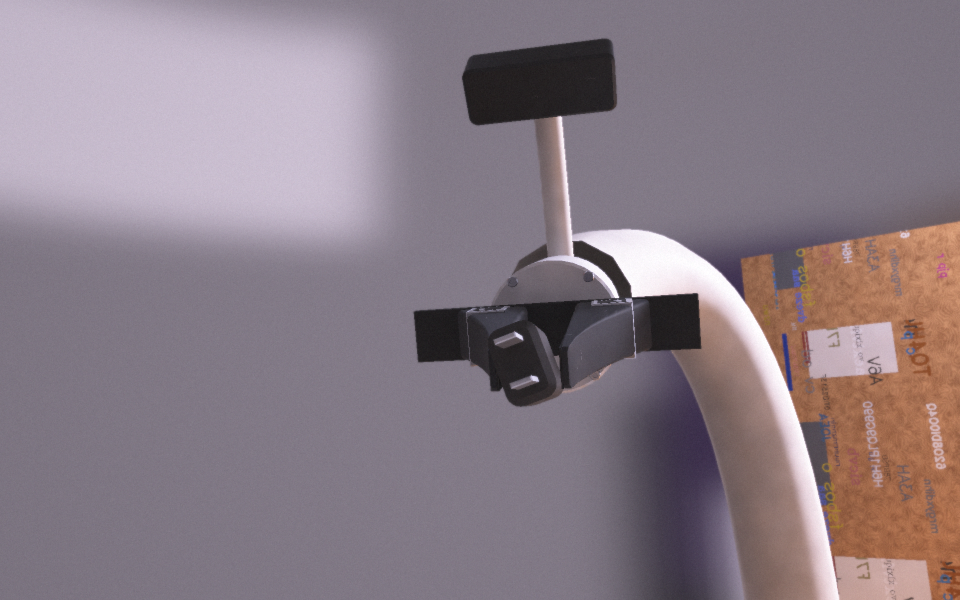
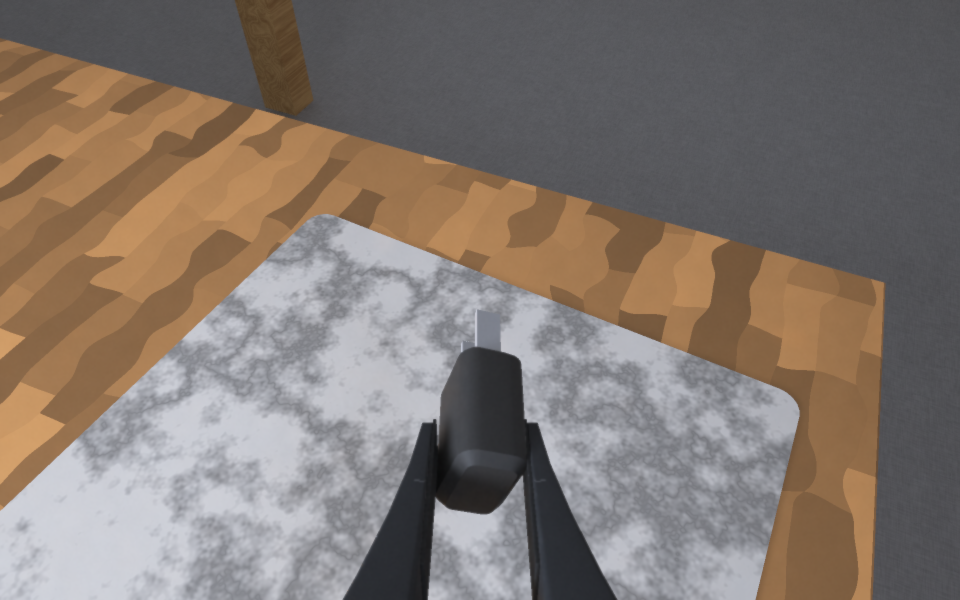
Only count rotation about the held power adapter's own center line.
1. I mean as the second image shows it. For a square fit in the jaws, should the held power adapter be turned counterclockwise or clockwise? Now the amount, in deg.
counterclockwise, 18°
